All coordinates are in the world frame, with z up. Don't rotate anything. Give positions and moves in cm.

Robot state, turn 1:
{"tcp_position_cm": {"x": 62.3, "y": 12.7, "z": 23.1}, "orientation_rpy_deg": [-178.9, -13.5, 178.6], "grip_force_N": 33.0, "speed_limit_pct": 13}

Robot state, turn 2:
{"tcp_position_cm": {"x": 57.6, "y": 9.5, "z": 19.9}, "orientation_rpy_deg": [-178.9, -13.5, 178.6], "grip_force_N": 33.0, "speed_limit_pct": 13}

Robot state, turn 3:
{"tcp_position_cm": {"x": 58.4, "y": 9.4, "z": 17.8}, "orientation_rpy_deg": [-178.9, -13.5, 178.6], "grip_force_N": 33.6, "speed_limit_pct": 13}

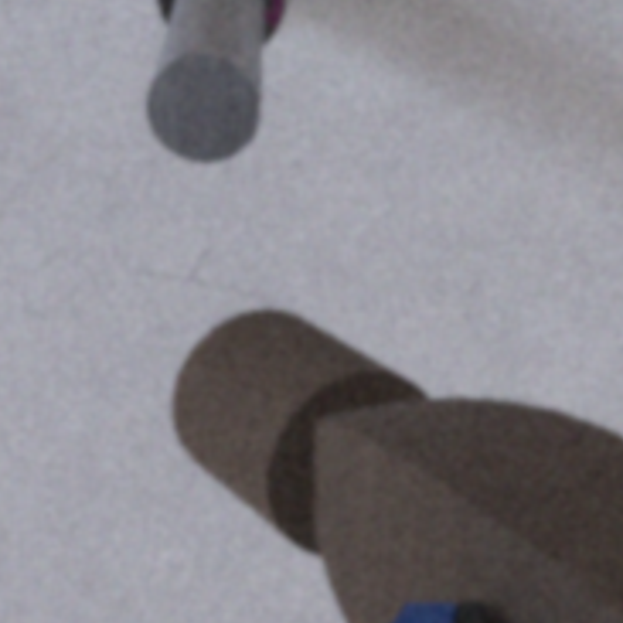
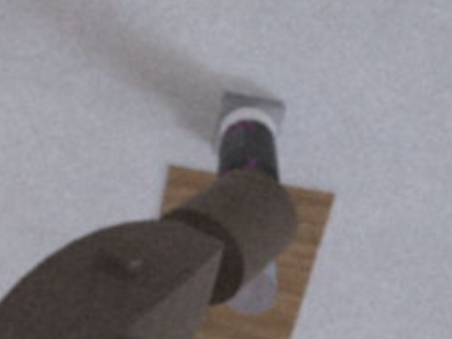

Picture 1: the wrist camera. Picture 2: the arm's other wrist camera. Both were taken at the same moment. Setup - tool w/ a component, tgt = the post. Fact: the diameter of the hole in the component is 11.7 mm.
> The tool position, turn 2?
{"x": 57.6, "y": 9.5, "z": 19.9}

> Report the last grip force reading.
33.6 N
